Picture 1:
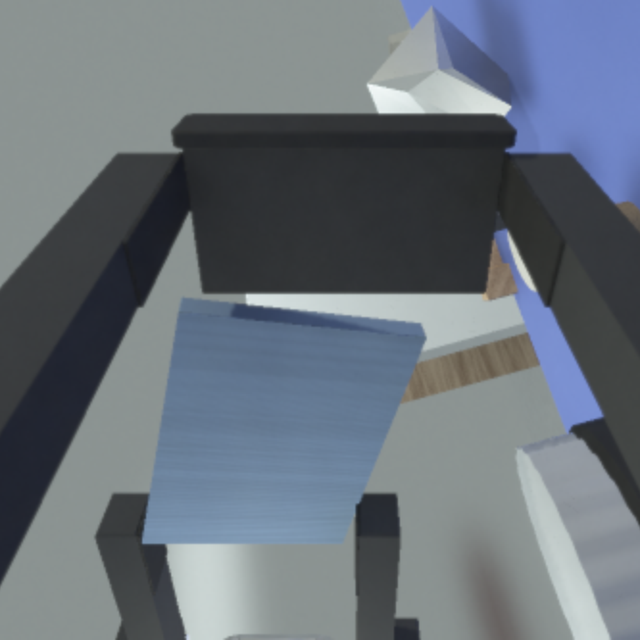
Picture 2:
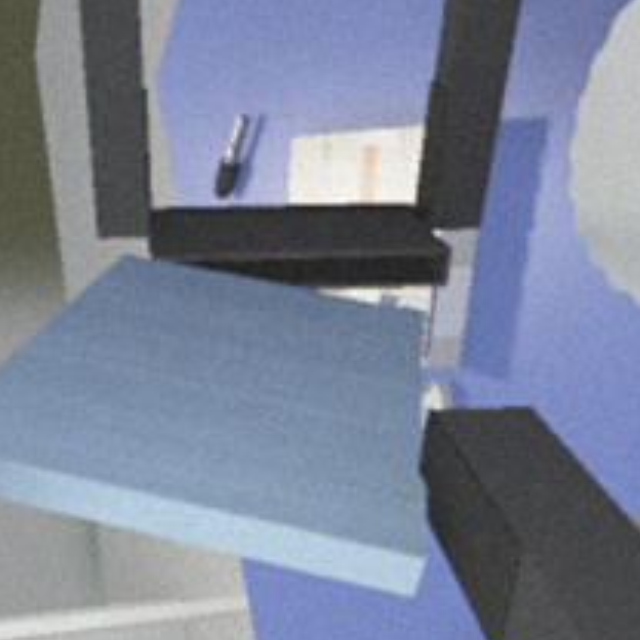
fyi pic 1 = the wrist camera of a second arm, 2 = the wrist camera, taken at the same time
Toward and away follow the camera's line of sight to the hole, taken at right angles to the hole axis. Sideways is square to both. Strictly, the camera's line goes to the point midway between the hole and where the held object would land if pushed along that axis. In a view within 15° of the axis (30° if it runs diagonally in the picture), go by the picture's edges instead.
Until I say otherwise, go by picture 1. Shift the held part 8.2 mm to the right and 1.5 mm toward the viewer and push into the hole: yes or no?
No. Swing the held part's back end 14° to the right, pivoting on its leading end. Twist it 8° anticlockwise, as seen from its back end. Then make that move, and slide it straight in.
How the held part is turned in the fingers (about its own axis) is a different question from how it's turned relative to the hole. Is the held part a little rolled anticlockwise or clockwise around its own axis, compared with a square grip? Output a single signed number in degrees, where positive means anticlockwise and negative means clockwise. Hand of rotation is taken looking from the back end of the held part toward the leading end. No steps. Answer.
-8
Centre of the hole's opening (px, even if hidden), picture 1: (344, 283)
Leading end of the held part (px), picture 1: (308, 317)
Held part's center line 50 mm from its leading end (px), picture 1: (268, 459)
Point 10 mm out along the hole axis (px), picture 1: (344, 318)
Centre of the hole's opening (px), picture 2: (301, 271)
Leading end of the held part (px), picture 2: (266, 294)
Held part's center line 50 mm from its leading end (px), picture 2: (216, 396)
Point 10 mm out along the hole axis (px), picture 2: (308, 286)
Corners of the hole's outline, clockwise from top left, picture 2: (157, 261), (446, 254), (442, 281), (158, 289)
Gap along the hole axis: 10.7 mm
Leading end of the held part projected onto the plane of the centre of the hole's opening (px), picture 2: (261, 278)
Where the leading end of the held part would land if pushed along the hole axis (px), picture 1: (307, 280)
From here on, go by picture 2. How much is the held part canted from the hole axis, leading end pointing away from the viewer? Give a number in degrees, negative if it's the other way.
6
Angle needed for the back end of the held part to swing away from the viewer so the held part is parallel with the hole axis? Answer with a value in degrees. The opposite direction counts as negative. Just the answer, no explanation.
6
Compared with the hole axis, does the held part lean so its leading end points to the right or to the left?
Right
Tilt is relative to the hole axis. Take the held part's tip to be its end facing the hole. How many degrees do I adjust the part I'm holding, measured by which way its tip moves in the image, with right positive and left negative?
-13°
